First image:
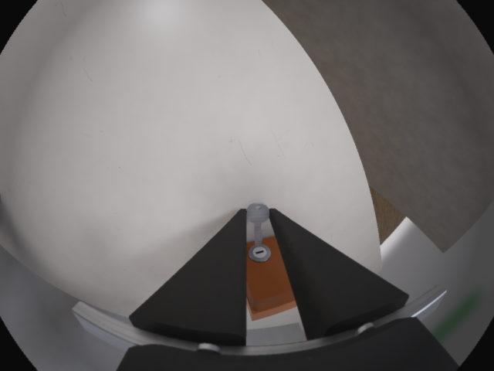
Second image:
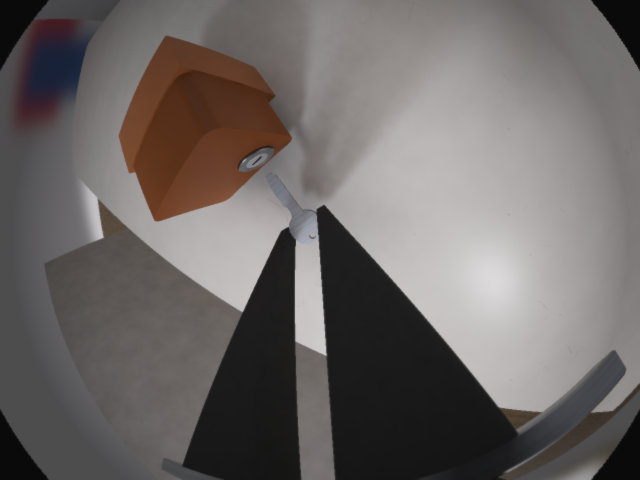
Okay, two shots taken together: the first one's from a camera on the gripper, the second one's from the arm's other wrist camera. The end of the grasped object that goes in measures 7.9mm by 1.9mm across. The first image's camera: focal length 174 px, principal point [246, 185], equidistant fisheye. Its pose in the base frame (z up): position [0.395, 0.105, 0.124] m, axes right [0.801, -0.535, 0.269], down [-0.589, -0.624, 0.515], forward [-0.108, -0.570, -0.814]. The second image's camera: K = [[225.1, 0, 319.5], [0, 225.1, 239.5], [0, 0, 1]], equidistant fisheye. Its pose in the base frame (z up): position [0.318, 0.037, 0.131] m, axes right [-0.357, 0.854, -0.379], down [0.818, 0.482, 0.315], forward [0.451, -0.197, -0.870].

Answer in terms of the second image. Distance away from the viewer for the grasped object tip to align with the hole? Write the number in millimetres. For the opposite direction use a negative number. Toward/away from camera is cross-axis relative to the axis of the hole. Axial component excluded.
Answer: 0.7
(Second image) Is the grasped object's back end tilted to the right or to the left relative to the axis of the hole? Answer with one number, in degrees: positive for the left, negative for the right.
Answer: -6
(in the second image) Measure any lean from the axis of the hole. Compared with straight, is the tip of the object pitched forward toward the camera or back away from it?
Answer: The tip is pitched forward toward the camera.
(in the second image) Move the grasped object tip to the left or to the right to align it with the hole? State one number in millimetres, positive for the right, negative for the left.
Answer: -0.8
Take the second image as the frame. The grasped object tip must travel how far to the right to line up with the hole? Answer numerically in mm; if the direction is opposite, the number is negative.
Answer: -0.8
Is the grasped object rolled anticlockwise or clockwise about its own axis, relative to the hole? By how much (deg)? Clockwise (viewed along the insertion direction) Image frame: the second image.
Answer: Can't tell exactly from this view: probably between 24 degrees clockwise and 9 degrees anticlockwise. I'd look again from closer, or from another side.
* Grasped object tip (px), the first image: [259, 246]
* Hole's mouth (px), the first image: [259, 252]
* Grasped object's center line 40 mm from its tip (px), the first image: [258, 210]
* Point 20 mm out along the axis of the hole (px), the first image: [260, 239]
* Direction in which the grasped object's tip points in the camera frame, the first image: [0.06, 0.93, 0.36]
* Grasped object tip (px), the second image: [267, 174]
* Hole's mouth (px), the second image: [256, 160]
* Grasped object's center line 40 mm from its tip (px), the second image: [309, 230]
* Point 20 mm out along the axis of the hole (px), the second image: [274, 189]
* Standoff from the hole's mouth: 10.6 mm
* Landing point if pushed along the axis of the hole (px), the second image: [257, 159]
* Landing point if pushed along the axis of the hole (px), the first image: [258, 252]
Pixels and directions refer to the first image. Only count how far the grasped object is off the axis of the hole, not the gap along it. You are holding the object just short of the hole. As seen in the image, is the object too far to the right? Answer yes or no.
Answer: No
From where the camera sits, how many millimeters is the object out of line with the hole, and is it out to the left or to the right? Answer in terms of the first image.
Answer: 0.9 mm, to the left
